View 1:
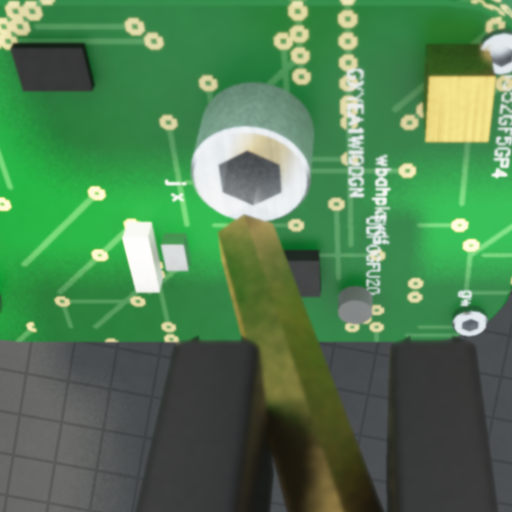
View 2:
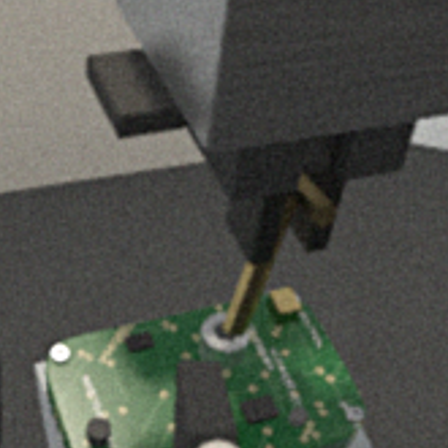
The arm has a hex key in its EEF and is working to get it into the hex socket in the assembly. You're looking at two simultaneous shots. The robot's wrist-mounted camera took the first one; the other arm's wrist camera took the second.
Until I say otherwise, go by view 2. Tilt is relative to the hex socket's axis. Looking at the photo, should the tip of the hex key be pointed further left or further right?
It should be pointed further right.
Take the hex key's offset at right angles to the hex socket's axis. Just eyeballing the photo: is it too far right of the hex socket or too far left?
It's too far right.
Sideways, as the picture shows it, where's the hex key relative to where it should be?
Too far right
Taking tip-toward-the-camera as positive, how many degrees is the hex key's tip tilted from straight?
19 degrees
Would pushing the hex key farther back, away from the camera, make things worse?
No
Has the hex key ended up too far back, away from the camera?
No
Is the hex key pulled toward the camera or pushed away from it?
pulled
